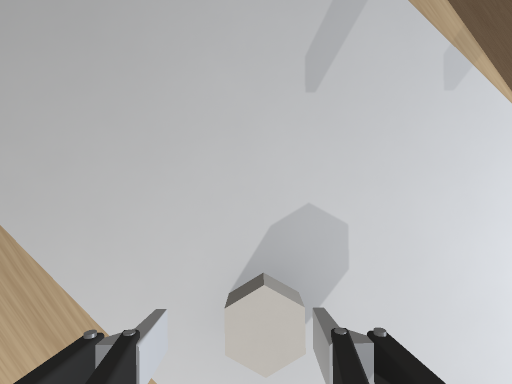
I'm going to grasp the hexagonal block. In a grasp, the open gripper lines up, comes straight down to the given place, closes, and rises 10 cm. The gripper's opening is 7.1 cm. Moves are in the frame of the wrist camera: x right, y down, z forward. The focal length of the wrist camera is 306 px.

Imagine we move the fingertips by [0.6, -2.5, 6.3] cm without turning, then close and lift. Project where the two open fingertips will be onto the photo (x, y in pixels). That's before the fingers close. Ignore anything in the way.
[202, 252] and [304, 251]

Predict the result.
The fingers miss it, and close on air.

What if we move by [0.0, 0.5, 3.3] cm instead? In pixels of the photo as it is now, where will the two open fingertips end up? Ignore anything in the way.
[183, 313] and [302, 312]

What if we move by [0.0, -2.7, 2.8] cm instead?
[181, 261] and [303, 260]
